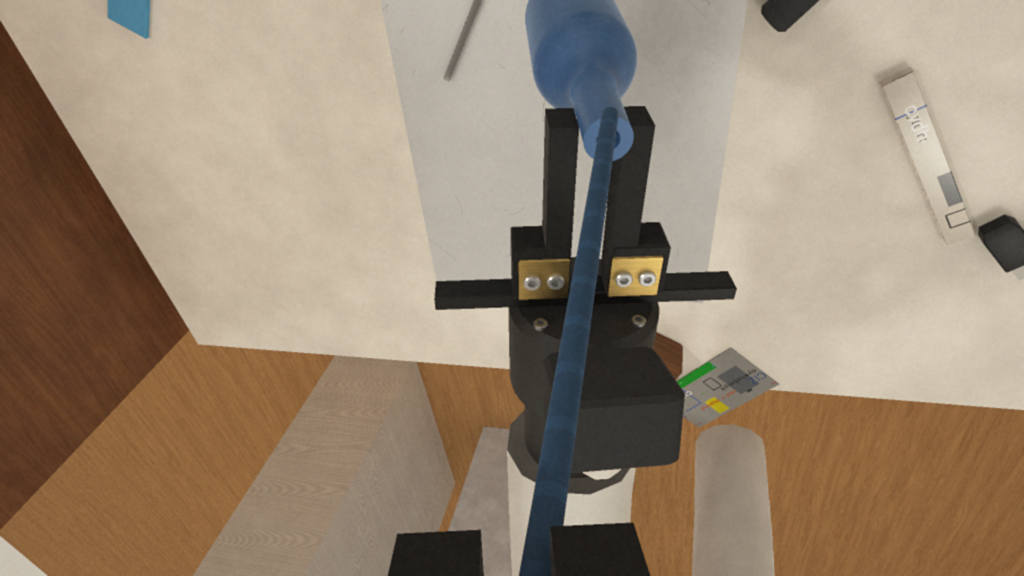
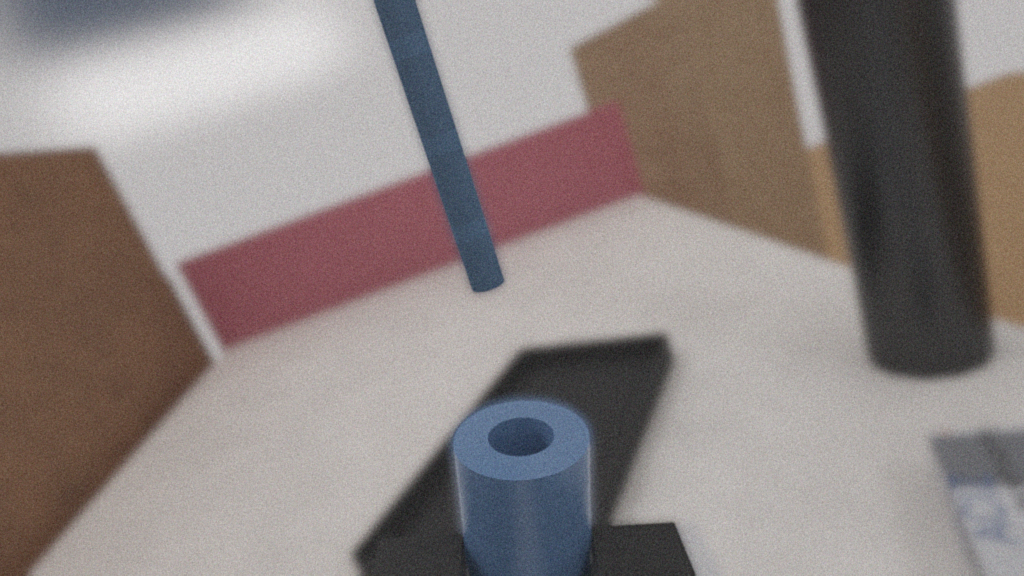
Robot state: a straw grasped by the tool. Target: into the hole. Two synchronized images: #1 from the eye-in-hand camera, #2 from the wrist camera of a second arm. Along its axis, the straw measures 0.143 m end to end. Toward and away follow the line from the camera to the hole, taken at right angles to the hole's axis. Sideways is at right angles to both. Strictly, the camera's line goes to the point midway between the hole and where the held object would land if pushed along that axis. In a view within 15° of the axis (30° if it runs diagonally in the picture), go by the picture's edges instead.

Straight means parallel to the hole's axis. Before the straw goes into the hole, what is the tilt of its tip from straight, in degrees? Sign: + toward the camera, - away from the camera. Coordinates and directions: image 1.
-5°

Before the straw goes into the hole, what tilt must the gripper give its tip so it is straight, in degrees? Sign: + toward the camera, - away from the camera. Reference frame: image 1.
+5°

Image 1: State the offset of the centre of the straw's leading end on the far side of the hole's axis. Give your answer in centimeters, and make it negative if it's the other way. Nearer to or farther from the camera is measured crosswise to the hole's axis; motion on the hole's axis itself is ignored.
-1.30

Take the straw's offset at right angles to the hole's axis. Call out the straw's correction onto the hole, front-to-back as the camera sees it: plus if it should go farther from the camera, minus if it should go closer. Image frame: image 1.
+13.0 mm

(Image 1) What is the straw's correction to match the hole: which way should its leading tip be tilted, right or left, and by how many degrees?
Left, 12 degrees

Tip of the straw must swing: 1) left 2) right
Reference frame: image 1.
1
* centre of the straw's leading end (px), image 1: (610, 114)
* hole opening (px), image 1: (608, 139)
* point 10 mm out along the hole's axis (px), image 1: (614, 158)
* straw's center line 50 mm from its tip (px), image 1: (590, 237)
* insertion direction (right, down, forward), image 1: [-0.04, -0.67, 0.74]
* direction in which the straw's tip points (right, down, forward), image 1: [0.19, -0.66, 0.73]
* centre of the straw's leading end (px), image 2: (488, 285)
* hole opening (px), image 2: (520, 435)
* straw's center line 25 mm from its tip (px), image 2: (413, 58)
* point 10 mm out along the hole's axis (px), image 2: (515, 345)
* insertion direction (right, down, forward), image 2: [0.06, 0.93, 0.35]
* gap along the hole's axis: 1.13 cm
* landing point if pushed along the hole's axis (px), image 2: (495, 374)
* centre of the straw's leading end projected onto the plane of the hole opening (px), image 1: (603, 94)

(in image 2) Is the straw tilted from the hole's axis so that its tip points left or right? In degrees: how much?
right, 13°

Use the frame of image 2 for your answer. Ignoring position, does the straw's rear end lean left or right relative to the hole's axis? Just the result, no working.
left

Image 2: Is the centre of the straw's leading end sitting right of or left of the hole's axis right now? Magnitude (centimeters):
left, 0.23 cm

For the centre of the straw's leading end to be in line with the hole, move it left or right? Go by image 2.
right
